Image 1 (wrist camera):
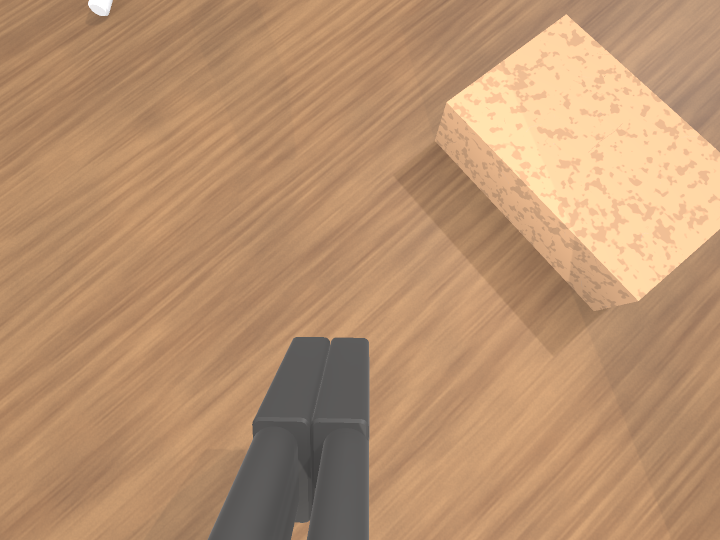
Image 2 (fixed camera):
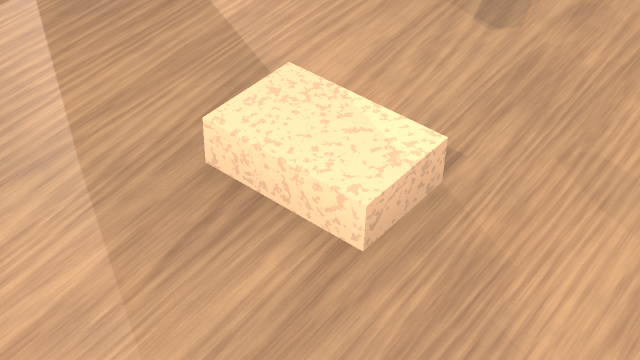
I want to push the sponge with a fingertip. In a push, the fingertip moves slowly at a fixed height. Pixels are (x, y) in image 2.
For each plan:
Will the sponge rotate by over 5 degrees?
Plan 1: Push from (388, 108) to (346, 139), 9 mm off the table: No
